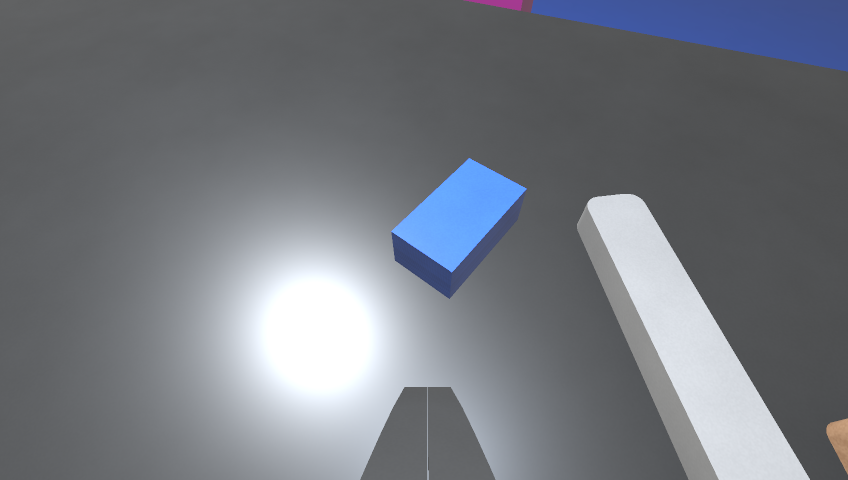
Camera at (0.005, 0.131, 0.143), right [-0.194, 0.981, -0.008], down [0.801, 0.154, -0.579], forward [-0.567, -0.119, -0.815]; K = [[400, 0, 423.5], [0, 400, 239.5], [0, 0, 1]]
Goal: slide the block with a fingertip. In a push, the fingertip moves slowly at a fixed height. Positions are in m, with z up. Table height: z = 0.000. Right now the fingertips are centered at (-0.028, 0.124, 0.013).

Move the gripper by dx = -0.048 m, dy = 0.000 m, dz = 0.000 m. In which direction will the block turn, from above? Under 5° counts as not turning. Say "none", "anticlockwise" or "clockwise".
none
